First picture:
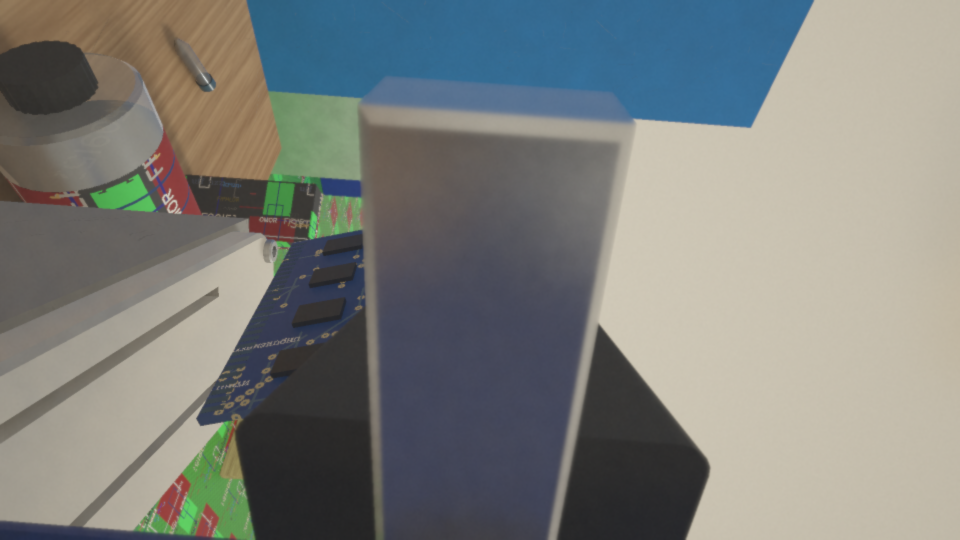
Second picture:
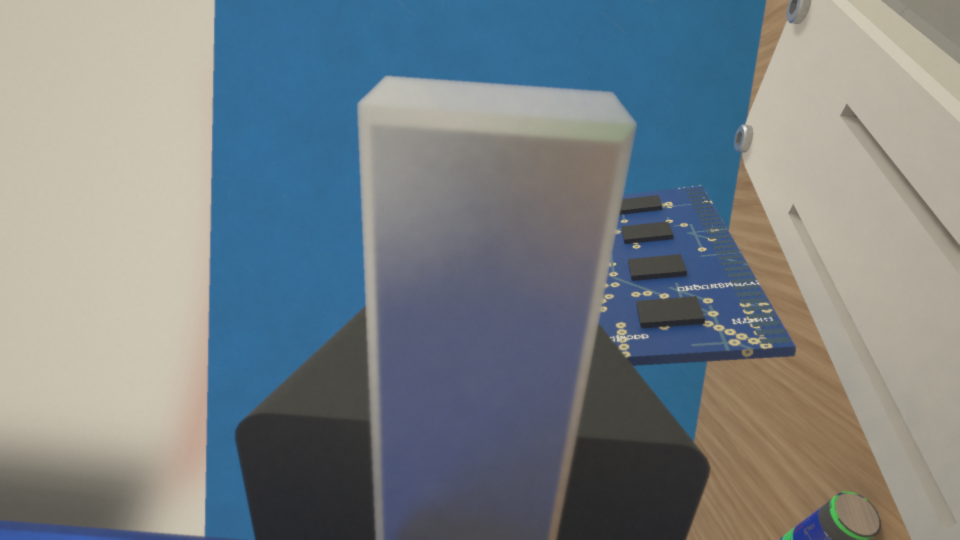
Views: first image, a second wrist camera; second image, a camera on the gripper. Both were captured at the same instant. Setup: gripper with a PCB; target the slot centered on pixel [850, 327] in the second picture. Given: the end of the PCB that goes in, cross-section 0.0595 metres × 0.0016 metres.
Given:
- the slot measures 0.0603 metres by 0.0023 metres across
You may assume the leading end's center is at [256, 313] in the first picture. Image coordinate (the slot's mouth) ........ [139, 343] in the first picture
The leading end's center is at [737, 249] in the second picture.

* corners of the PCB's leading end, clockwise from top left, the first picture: [290, 244], [293, 250], [201, 422], [197, 414]
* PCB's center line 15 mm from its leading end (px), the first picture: [331, 299]
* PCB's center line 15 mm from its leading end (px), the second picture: [648, 257]
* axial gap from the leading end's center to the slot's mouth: 13.0 mm
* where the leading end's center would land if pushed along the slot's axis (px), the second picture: [812, 256]
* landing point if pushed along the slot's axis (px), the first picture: [188, 308]

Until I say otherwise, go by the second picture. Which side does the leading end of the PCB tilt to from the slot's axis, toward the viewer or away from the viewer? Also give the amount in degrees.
9.8 deg toward

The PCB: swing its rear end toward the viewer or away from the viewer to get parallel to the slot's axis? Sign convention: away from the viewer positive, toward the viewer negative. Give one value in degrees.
-9.8

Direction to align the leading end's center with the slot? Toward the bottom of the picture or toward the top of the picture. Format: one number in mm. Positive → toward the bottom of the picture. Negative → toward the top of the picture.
10.9

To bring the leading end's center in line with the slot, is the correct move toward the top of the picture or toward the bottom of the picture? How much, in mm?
10.9 mm down

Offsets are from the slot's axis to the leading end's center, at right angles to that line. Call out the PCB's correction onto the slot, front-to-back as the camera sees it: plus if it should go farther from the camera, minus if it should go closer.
-12.9 mm

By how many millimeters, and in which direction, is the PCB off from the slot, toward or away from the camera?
12.9 mm away from the camera

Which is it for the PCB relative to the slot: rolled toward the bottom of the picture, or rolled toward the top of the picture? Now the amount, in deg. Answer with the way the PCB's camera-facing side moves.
14.5 deg up

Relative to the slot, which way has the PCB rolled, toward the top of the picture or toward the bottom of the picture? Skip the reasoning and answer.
up

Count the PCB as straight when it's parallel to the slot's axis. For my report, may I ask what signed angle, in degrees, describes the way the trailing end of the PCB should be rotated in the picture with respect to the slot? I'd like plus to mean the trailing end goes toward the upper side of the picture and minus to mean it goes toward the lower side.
+11.3°
